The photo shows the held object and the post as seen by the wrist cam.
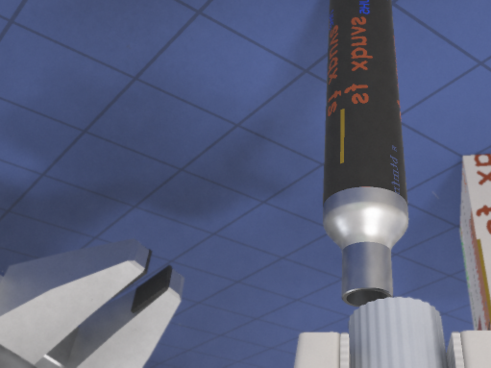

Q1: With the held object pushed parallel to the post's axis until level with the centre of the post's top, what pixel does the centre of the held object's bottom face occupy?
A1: x=393, y=295

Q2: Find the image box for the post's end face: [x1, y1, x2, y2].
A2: [341, 288, 393, 307]

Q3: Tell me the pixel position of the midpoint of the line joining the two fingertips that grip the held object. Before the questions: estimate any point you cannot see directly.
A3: x=398, y=349

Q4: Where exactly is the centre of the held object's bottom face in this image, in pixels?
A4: x=394, y=321

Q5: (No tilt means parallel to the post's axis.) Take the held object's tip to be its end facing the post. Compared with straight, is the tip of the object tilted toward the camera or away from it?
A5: The tip is tilted 9.3° away from the camera.

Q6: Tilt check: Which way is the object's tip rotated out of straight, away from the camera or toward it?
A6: The tip is rotated 9.3° away from the camera.

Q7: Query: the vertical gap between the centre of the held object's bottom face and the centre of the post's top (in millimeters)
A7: 5

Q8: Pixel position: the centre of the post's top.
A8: x=367, y=298

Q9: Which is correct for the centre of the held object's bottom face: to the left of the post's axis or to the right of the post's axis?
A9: right

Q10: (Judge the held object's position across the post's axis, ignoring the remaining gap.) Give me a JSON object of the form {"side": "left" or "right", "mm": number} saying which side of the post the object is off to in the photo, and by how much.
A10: {"side": "right", "mm": 5}

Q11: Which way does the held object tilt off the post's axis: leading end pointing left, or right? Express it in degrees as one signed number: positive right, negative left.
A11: -1.0

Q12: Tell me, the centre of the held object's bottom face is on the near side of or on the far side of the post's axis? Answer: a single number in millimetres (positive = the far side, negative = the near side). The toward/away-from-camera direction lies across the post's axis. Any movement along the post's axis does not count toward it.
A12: -1
